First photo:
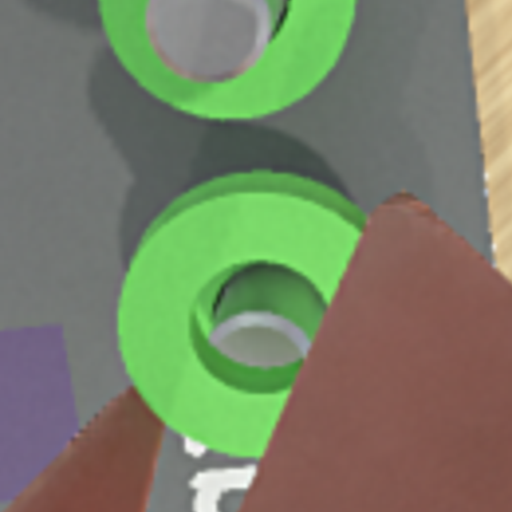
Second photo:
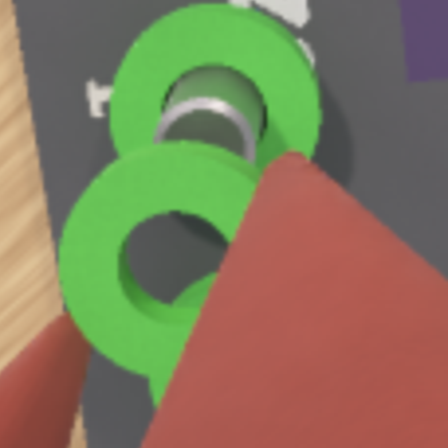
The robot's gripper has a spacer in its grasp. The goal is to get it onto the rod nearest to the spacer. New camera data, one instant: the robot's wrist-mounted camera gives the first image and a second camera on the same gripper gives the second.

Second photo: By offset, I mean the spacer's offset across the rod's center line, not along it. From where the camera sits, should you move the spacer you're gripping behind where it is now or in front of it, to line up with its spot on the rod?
In front
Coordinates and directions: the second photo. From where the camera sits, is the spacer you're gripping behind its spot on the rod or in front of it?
Behind
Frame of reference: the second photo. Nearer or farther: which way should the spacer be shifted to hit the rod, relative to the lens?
Nearer
